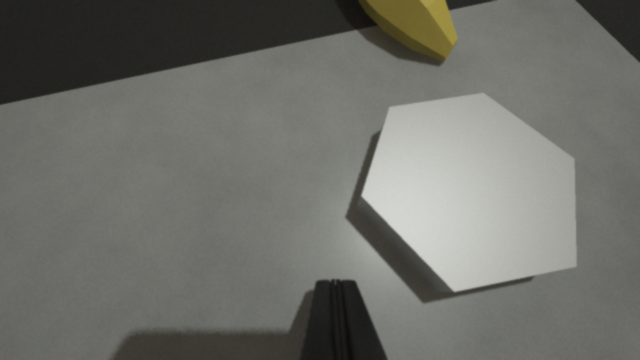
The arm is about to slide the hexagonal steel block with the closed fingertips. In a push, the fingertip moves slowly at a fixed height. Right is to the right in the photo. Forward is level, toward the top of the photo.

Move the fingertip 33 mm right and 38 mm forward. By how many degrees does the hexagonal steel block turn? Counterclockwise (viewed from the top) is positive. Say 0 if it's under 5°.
-16
